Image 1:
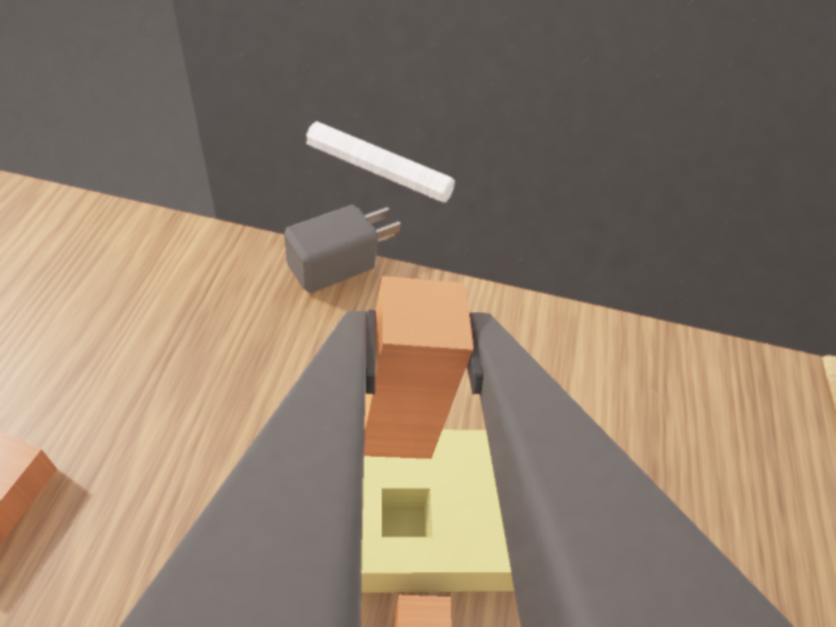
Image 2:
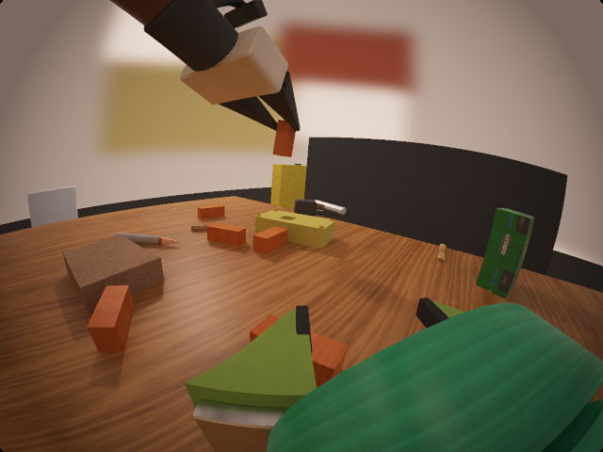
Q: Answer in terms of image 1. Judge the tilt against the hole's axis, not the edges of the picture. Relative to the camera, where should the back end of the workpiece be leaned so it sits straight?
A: Toward the camera
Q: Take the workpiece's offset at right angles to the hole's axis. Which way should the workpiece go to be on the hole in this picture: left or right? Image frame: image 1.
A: right
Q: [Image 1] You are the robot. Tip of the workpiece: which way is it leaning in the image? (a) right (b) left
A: b
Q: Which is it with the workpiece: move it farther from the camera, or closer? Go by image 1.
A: Move it farther from the camera, 11.1 mm.
